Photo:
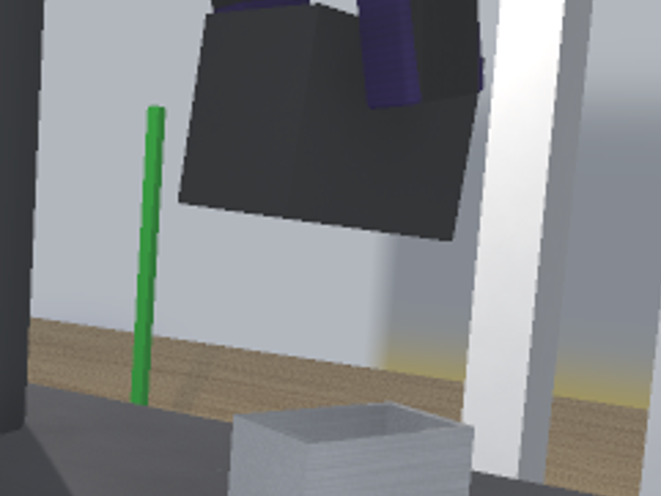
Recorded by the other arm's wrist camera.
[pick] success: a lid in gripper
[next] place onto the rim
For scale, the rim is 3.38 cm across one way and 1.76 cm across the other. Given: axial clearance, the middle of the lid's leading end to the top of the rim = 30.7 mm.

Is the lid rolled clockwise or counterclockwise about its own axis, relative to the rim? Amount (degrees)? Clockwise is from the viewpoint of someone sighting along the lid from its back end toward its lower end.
7 degrees counterclockwise
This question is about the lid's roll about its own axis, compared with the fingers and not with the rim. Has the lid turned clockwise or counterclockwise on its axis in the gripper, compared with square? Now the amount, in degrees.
8 degrees counterclockwise
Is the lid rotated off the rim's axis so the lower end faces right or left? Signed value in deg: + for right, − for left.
-5
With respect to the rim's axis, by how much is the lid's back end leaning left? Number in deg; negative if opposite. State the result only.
-5
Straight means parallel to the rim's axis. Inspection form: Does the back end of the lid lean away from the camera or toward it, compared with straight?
The back end leans 2° away from the camera.
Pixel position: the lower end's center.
(316, 223)
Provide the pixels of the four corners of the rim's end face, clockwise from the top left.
(233, 414), (391, 401), (475, 426), (308, 444)
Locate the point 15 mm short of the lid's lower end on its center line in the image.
(332, 127)
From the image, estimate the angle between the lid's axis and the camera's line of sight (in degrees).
90
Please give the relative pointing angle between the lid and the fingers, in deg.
17
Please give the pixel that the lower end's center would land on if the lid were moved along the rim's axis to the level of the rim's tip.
(302, 415)
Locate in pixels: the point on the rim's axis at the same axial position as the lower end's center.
(370, 226)
